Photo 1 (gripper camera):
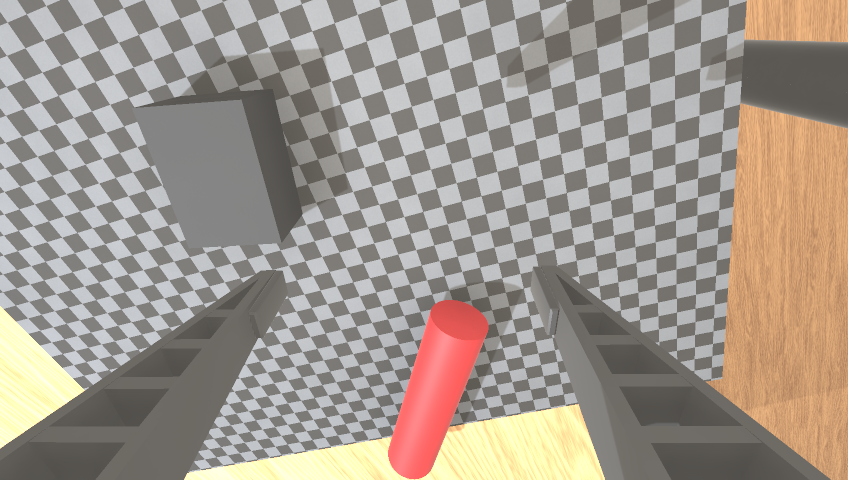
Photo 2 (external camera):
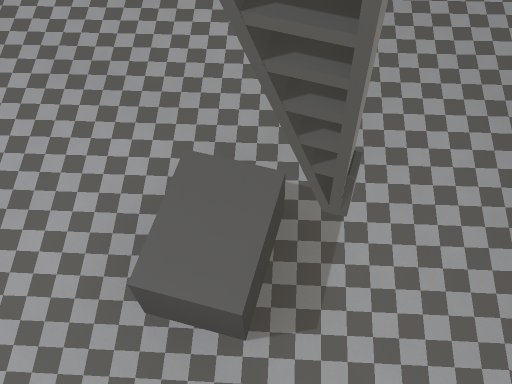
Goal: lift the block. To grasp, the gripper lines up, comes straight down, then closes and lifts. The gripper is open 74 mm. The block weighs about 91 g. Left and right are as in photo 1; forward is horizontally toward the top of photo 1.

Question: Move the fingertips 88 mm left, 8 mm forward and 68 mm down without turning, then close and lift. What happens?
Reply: It's held firmly, and lifts cleanly.

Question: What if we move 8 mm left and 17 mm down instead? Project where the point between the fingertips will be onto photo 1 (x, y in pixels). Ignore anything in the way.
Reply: [386, 251]

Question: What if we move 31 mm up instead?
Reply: [398, 355]
